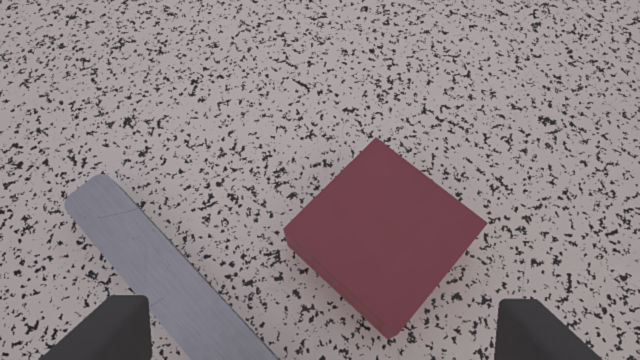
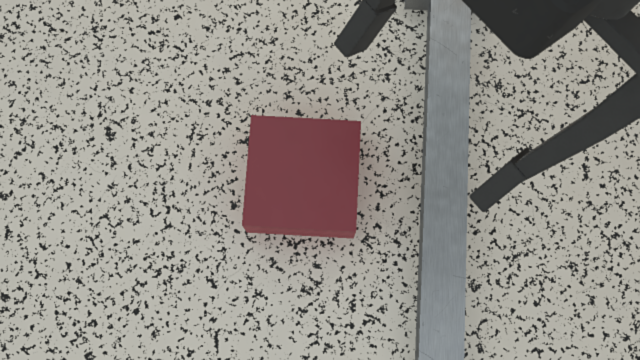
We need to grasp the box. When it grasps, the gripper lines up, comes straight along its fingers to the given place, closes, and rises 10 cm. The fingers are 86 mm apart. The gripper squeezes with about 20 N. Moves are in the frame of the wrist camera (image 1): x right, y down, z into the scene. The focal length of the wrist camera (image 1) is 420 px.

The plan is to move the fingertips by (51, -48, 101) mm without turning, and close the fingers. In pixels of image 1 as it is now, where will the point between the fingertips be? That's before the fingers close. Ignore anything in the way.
(425, 159)

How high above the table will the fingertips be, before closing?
19 mm

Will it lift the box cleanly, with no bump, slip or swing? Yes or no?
No
